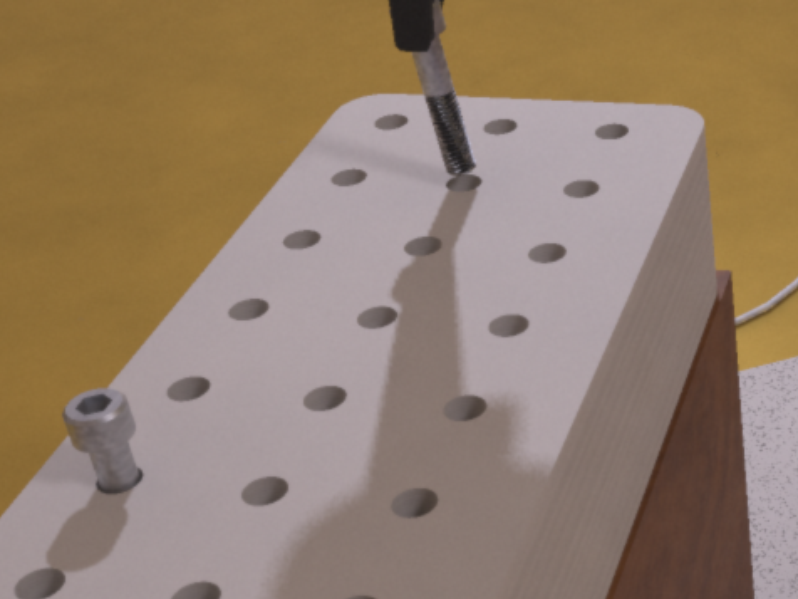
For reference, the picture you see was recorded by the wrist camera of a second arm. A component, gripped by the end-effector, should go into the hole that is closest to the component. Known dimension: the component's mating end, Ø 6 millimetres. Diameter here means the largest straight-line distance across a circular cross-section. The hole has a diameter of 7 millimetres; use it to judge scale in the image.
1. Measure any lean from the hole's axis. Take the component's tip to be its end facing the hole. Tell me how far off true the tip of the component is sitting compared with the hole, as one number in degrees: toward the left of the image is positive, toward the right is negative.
-6°
